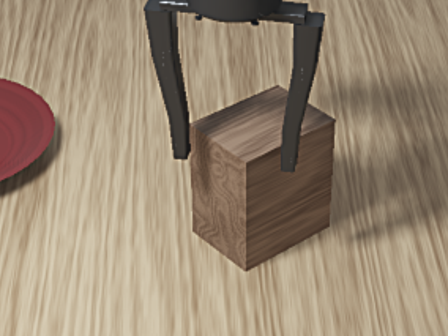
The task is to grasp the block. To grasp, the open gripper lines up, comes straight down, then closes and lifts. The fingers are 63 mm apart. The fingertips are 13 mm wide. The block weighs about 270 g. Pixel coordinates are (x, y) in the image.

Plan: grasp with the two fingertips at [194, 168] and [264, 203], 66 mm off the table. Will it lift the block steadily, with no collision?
No
